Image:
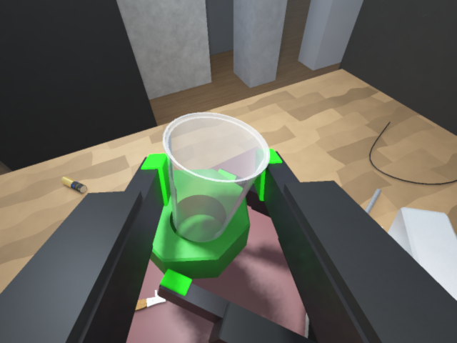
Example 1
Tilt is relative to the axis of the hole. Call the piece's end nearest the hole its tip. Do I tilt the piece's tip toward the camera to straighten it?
Yes.

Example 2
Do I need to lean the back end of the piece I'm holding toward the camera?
No.

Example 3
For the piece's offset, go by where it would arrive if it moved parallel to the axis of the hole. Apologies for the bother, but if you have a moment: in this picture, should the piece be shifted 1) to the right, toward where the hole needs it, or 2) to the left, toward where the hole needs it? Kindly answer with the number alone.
2

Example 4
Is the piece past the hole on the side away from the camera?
No

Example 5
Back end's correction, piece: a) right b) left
b

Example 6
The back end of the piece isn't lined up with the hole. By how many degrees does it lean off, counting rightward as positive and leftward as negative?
+10°
